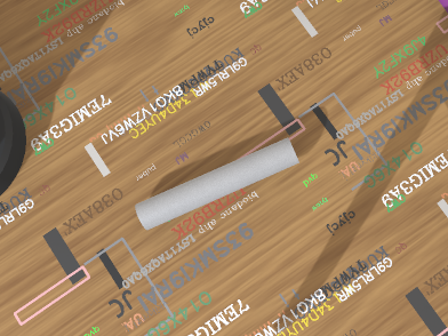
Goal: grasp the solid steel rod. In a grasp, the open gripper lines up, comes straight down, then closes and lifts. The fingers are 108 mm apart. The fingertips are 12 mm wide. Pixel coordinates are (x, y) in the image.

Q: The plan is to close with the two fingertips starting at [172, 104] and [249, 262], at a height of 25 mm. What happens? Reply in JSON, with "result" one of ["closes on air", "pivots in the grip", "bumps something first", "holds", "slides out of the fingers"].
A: {"result": "closes on air"}
